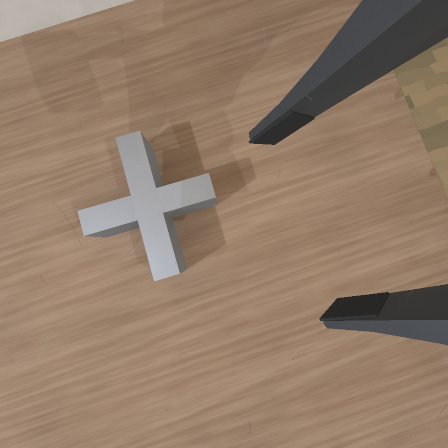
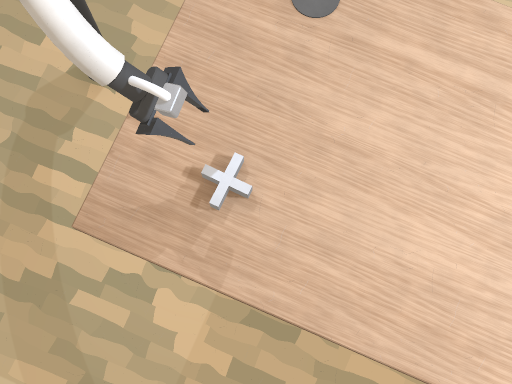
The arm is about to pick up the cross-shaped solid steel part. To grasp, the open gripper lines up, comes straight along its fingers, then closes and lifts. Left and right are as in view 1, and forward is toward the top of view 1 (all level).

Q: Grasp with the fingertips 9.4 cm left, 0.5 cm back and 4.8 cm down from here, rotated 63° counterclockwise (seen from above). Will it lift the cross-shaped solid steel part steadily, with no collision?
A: No
